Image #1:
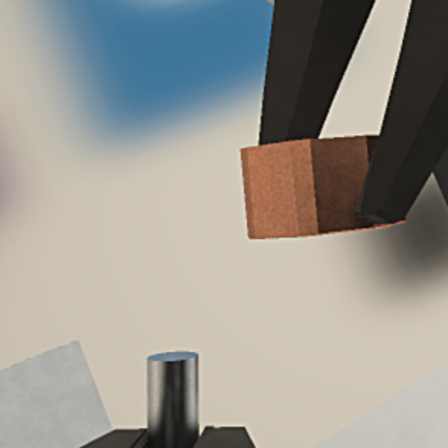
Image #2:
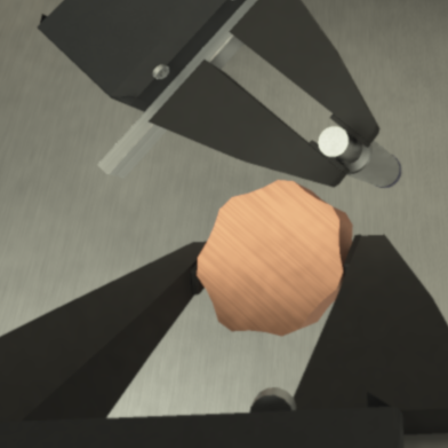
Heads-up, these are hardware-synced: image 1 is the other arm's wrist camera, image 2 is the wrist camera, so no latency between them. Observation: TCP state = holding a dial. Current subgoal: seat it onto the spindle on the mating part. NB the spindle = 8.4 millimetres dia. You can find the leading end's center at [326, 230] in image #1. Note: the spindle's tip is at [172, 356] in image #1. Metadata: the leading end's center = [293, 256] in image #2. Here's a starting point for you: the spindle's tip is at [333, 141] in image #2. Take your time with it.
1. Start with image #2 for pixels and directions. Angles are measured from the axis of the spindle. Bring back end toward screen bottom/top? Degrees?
Toward screen bottom, 4°
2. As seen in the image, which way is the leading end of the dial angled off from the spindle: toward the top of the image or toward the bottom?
bottom
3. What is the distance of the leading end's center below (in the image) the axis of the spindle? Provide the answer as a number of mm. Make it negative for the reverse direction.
+29.1
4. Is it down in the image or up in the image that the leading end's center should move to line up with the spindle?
up
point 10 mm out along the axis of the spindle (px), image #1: [172, 296]
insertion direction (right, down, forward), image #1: [0.02, 1.00, -0.05]
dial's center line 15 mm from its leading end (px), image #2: [273, 255]
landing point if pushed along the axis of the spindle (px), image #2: [315, 251]
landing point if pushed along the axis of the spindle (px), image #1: [328, 337]
